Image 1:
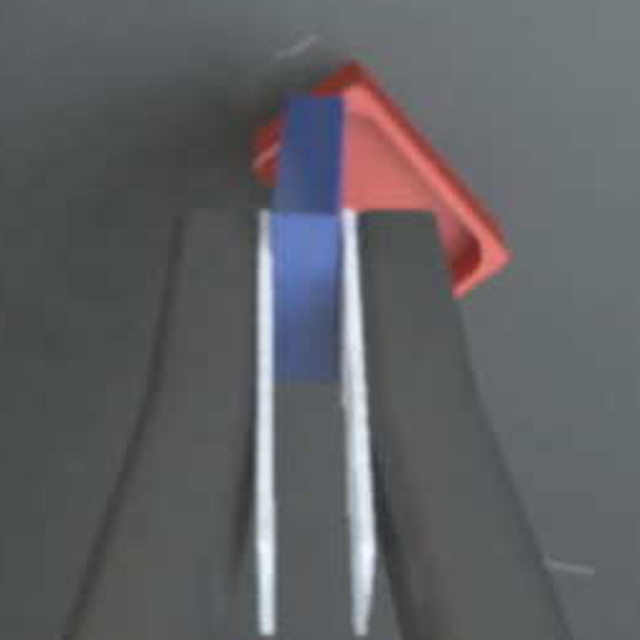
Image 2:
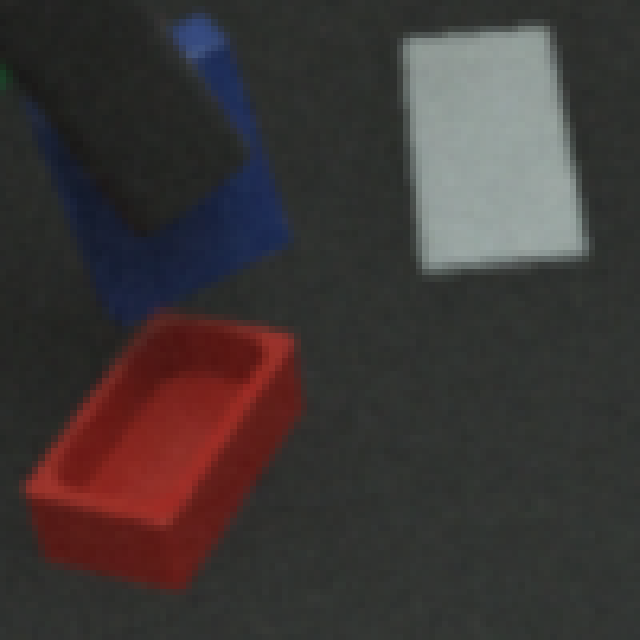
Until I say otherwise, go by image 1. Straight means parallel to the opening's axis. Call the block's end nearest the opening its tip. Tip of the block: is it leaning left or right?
Right.
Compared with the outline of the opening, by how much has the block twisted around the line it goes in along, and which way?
Clockwise, 39°.
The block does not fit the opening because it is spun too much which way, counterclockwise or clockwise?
clockwise
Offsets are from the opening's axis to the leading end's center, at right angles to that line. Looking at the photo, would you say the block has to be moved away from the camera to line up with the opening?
Yes
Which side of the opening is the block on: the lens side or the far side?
the lens side
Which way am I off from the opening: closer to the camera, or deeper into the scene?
Closer to the camera.
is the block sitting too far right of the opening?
no
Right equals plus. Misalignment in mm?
-7.4 mm
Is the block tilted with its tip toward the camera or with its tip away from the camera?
It's tilted 7° with its tip toward the camera.
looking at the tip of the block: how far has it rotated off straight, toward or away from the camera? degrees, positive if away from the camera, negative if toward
-7°
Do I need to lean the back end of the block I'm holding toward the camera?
Yes.
